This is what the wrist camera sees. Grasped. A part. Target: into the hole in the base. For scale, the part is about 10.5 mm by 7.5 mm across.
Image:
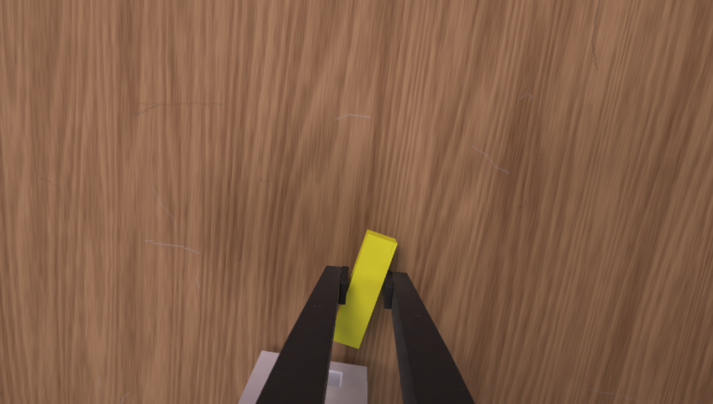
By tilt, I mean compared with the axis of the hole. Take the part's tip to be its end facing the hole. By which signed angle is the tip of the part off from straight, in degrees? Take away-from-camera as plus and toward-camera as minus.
-3.9°

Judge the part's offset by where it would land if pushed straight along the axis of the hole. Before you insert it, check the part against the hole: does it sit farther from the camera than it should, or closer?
Farther

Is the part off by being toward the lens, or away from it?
Away from the lens, 6.2 mm.

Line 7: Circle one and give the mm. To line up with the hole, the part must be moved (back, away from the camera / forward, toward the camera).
Forward, toward the camera, 6.2 mm

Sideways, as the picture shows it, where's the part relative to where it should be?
Too far right

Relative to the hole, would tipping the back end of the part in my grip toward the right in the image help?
No
